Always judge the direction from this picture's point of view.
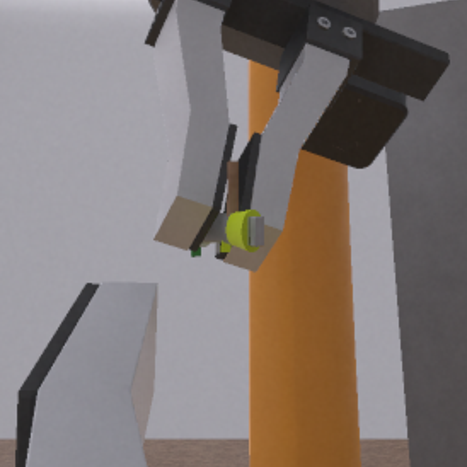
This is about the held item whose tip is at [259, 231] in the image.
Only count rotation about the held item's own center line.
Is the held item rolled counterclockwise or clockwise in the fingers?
Counterclockwise
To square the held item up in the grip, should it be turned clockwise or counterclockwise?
Clockwise
